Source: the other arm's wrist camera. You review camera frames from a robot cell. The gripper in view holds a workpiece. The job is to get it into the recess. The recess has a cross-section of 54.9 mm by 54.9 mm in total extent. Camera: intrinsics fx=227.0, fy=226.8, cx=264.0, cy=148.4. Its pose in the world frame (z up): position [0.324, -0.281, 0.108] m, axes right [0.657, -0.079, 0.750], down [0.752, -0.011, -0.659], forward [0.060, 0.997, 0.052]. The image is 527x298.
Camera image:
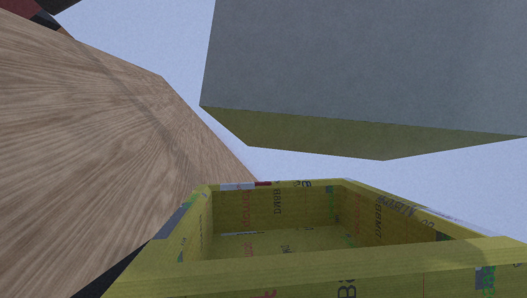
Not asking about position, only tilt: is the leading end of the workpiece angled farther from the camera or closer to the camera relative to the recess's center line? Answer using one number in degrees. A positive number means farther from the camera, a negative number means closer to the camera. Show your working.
If it were straight, the workpiece would be seen about 88° from end-on
It's seen about 99° from end-on
Its back end leans 99 - 88 = 11° farther from the camera, so its leading end points closer to the camera
Answer: -11
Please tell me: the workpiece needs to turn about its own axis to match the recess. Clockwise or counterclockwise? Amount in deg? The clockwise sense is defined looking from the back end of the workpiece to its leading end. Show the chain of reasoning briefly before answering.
Across its leading end, its midline runs from [232, 134] to [425, 154]
Matched to the recess, that would run from [230, 130] to [411, 155]
So it's rolled about 12° clockwise
Answer: 12° counterclockwise
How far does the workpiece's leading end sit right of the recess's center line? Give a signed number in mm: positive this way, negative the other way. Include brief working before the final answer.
Leading end at [324, 143], recess at [293, 201]
Gap along the axis ≈ 17.4 mm
Pushed straight in, it lands at [325, 207]
Its miss has a component of 31.8 px right
Scale that way ≈ 3.57 px/mm
Offset = 31.8 / 3.57 = 8.9 mm
Answer: 8.9
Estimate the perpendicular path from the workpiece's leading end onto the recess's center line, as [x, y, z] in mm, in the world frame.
[-4.9, 7.2, -5.4]
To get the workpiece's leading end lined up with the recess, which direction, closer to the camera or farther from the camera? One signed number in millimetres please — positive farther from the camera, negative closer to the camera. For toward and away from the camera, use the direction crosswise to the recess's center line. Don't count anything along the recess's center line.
5.0
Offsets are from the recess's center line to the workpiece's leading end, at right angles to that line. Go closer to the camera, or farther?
Farther.
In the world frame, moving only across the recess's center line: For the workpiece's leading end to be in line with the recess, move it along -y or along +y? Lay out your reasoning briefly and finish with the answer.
Move right ≈ -8.9 mm, along [0.62, -0.26, 0.74]
Move farther from the camera ≈ 5.0 mm, along [0.14, 0.96, 0.23]
y: -8.9 × -0.26 + 5.0 × 0.96 = 7.1 mm
Answer: +y
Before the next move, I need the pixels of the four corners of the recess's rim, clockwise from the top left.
[211, 186], [340, 180], [466, 233], [171, 256]
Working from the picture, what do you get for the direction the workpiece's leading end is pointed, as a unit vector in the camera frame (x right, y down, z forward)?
[-0.12, 0.99, -0.11]
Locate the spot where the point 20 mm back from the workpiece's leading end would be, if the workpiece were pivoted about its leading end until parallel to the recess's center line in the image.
[324, 67]
